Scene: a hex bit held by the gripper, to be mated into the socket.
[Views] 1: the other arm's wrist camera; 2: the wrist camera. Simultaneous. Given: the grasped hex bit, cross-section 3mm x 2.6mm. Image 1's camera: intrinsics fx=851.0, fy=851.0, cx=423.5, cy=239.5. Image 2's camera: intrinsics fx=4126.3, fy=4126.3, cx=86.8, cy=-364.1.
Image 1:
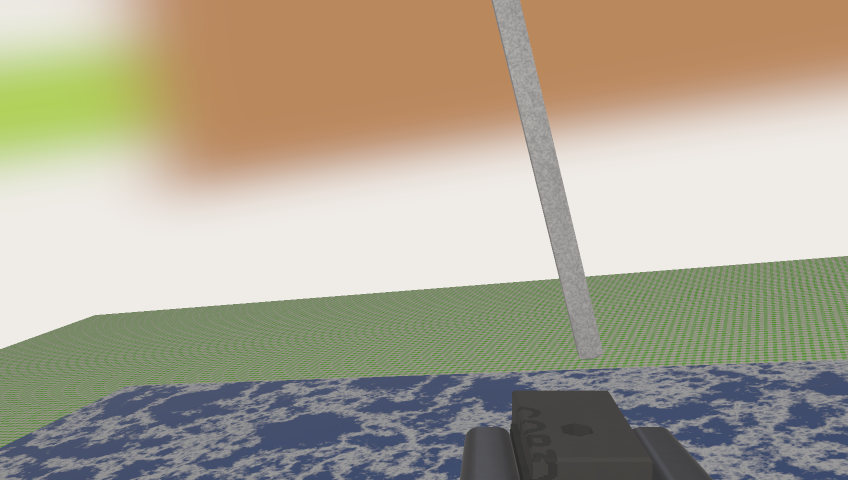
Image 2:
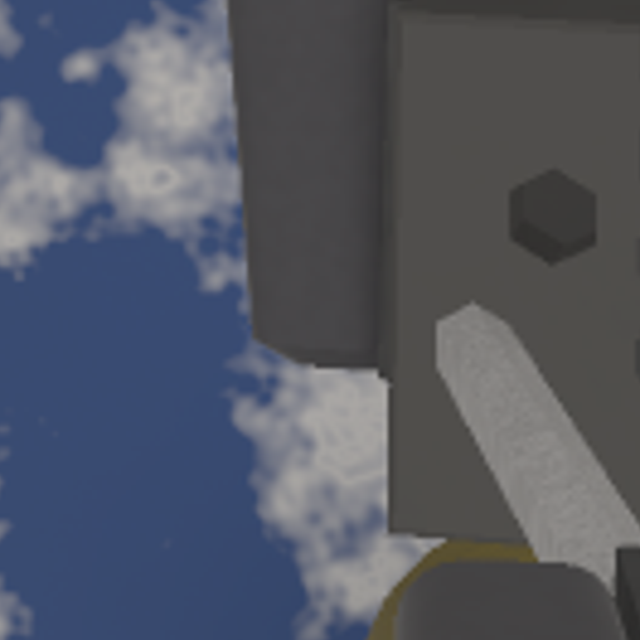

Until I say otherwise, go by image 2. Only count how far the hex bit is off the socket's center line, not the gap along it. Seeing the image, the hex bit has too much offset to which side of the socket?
The left

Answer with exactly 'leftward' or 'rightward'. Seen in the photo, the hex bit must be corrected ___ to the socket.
rightward

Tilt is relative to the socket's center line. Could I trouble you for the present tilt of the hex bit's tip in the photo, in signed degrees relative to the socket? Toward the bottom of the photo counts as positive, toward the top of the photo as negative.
+3.6°

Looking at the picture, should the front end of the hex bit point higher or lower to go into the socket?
higher

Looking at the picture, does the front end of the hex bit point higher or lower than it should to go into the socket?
lower

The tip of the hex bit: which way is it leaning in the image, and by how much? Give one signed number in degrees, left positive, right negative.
15.2°

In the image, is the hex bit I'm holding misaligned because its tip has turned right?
No

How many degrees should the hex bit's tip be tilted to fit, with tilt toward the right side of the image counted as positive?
15.2°

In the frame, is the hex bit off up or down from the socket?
down

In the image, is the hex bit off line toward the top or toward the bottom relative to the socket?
Toward the bottom
